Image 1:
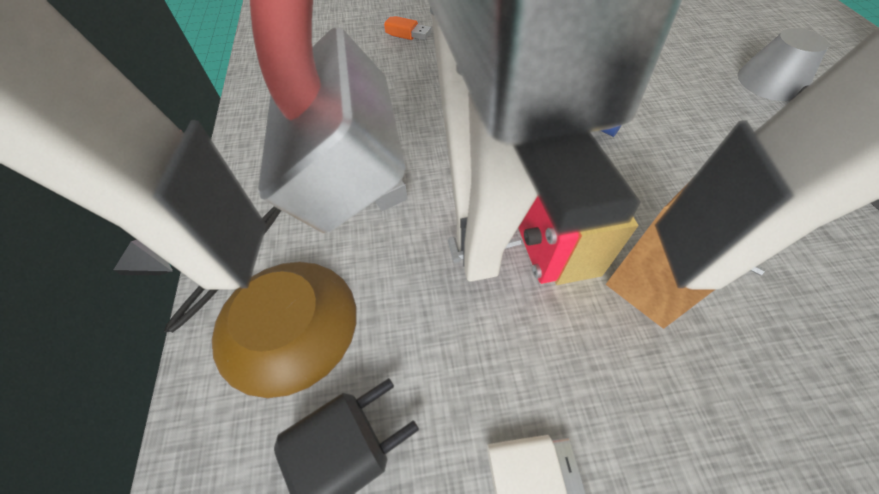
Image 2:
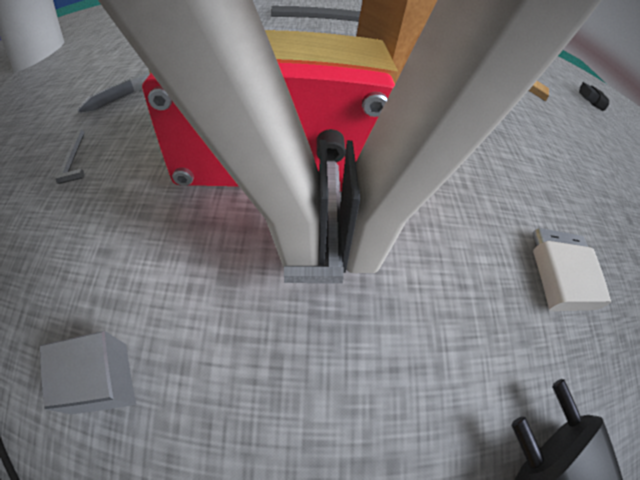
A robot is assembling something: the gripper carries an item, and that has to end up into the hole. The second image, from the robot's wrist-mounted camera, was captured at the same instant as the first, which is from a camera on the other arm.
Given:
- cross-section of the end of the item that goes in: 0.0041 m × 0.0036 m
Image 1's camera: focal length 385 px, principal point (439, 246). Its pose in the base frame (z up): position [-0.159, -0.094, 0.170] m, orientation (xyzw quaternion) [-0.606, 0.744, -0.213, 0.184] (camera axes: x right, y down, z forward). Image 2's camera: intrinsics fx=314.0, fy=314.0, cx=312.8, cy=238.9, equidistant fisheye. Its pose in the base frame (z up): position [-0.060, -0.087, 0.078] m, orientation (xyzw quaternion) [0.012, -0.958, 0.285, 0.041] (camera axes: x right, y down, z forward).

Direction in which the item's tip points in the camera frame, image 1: [0.97, -0.24, -0.01]
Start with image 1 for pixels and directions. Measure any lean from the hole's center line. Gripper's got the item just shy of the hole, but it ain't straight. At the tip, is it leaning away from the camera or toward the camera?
Toward
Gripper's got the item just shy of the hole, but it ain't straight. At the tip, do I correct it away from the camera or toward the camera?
Away
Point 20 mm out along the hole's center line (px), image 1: (484, 245)
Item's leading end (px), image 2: (330, 164)
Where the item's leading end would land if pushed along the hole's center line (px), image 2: (330, 159)
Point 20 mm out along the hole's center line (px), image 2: (334, 212)
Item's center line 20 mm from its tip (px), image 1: (478, 251)
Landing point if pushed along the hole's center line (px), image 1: (525, 239)
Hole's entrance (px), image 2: (331, 153)
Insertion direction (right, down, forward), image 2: [0.00, -0.84, 0.55]
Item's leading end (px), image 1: (520, 240)
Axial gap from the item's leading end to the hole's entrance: 2 mm
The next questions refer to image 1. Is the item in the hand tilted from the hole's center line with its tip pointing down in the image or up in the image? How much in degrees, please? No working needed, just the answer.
4° up
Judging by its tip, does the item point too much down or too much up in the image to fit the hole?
up
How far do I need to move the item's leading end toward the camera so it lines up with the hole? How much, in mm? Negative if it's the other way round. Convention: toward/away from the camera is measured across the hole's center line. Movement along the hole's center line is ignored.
+2
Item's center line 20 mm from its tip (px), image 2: (332, 231)
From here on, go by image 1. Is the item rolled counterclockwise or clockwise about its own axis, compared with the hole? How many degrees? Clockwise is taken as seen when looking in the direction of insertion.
5° counterclockwise
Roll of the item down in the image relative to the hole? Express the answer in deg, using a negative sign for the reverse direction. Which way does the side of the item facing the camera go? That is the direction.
-5
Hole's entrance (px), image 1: (526, 237)
